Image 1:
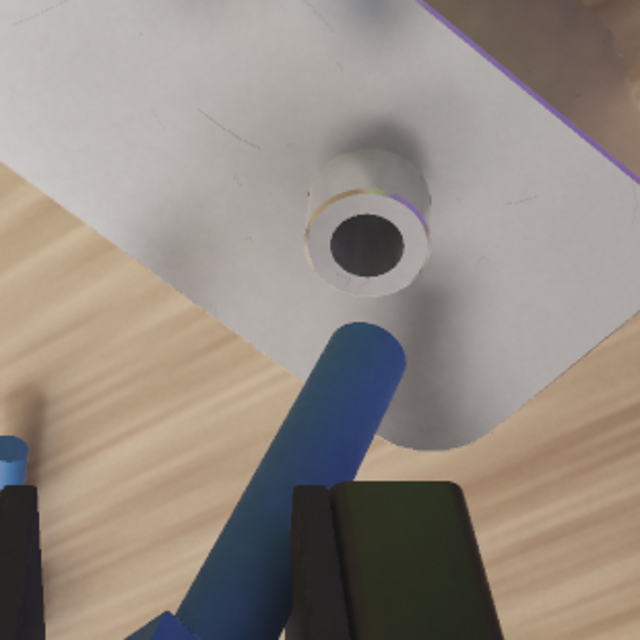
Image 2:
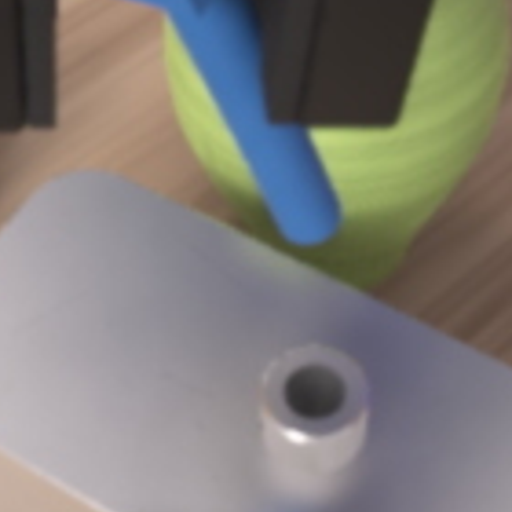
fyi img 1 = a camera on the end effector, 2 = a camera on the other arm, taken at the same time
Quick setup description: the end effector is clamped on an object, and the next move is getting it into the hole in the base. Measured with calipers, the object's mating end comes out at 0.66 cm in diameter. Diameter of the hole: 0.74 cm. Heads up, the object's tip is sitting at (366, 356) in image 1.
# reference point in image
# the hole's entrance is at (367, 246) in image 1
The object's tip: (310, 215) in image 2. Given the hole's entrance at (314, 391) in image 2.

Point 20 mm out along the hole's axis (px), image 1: (362, 360)
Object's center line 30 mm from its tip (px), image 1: (237, 607)
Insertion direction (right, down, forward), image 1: [0.14, -0.50, 0.86]
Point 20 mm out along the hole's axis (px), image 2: (315, 301)
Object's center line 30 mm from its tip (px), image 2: (217, 23)
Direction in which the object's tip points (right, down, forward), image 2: [0.28, 0.45, 0.85]
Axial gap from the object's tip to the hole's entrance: 27.3 mm
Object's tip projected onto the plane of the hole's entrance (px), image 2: (309, 349)
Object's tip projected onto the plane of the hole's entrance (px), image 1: (372, 197)

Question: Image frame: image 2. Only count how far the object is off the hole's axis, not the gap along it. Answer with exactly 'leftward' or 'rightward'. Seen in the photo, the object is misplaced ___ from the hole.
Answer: leftward

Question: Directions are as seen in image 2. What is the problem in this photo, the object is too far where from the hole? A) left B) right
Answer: A

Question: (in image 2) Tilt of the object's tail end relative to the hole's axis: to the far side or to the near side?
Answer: Near side

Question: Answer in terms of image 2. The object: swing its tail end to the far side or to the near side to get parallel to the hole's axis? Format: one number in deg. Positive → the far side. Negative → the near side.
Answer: +3

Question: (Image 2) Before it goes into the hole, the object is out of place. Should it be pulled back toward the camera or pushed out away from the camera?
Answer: Pulled back

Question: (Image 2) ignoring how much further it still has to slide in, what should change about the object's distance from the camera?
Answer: make it closer

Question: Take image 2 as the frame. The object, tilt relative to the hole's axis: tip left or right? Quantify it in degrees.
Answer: Right, 15°

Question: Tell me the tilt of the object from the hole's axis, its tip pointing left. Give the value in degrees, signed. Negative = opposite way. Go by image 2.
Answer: -15

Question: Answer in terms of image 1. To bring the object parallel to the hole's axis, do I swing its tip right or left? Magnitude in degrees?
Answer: Left, 15°

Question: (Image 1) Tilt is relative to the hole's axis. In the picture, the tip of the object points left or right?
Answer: right
